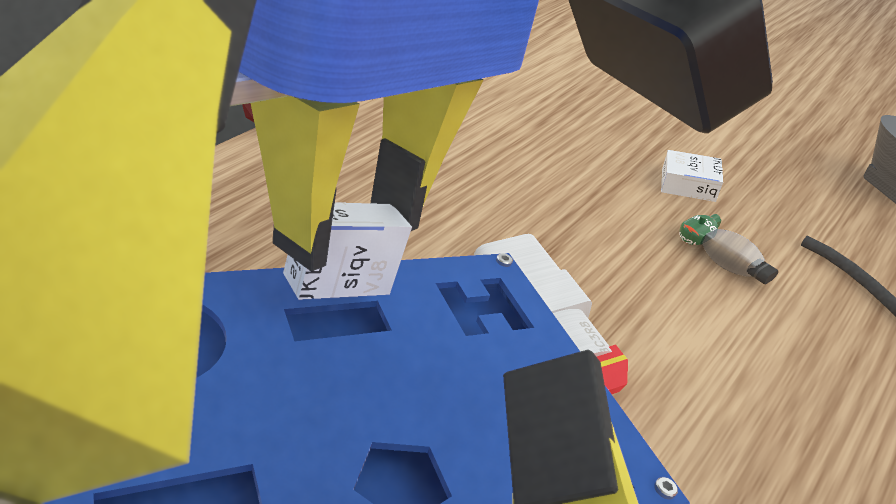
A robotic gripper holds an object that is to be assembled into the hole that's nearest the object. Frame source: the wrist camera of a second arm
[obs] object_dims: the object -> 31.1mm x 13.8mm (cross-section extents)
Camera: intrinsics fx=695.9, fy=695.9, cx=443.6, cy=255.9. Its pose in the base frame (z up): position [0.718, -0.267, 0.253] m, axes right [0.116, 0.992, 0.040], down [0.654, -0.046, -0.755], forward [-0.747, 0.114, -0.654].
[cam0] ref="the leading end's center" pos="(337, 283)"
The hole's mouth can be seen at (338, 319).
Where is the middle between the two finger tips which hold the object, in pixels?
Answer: (349, 235)

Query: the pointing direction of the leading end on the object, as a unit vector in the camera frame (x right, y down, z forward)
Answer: [-0.30, 0.84, 0.46]

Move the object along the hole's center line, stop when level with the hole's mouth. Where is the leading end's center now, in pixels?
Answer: (331, 312)

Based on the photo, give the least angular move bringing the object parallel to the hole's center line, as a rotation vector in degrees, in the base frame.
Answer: [5, 6, -1]

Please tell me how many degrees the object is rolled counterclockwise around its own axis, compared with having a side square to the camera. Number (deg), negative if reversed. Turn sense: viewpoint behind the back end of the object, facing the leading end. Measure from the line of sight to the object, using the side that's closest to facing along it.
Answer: +31

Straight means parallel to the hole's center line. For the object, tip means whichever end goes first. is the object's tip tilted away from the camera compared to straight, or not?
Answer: no

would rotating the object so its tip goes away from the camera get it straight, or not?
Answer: yes

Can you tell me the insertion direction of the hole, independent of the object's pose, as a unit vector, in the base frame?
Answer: [0.06, -0.20, -0.98]

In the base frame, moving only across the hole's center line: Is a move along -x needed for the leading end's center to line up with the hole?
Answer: no

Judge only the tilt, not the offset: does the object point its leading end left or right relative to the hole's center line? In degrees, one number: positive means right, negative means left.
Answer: -4

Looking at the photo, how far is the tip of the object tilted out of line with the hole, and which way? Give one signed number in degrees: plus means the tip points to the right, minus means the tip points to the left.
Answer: -4°

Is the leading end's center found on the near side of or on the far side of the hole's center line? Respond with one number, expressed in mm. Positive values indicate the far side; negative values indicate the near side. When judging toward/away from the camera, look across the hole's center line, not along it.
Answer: +3

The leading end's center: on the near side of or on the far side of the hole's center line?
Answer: far side

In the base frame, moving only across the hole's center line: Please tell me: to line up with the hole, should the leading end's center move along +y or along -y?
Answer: +y

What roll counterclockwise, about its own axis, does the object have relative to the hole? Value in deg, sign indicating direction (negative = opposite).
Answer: +6

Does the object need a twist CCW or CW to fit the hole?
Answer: It needs a 6° twist CW.

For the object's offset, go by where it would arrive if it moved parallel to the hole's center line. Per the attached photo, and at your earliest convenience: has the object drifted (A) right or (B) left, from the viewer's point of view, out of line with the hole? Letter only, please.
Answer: B

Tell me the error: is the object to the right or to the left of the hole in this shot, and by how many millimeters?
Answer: To the left, 2 millimeters

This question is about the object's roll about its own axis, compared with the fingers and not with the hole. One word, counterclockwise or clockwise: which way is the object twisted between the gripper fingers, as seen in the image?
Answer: clockwise

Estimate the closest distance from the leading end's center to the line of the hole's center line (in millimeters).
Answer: 4
